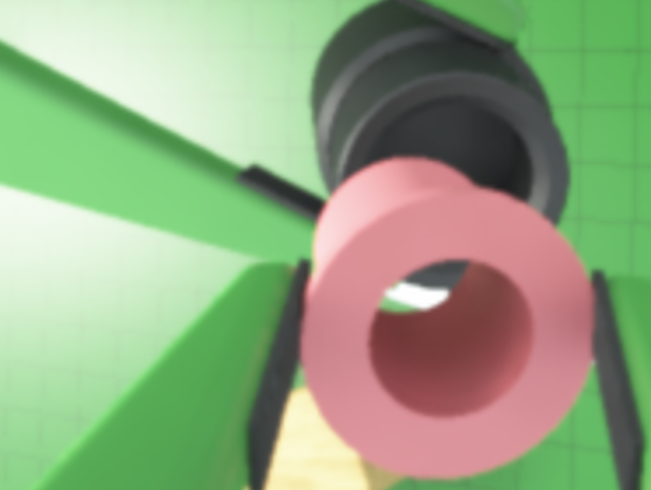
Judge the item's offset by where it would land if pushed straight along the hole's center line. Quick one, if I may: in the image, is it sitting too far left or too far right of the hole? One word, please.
left
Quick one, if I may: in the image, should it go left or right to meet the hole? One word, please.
right
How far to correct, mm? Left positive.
-6.4 mm
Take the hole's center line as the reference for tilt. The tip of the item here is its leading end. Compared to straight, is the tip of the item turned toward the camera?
No
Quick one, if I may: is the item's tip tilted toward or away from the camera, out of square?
Away
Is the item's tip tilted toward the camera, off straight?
No.
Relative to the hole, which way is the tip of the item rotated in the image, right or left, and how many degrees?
Left, 4 degrees
